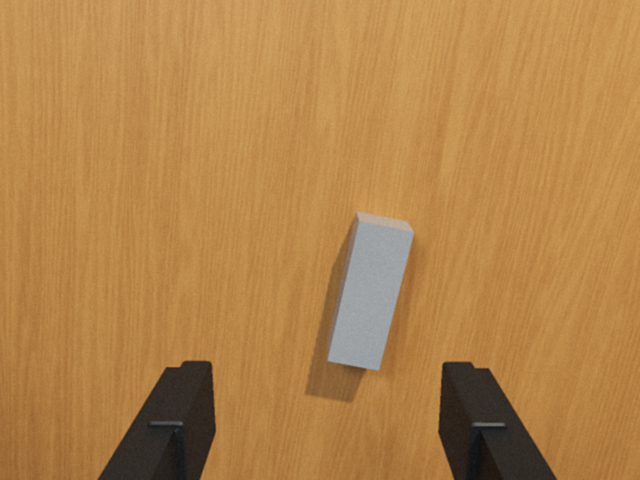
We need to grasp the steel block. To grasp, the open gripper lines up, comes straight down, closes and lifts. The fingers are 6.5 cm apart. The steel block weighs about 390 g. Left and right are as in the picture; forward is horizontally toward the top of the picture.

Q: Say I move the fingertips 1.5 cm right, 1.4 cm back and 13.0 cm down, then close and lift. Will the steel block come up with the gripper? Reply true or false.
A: true
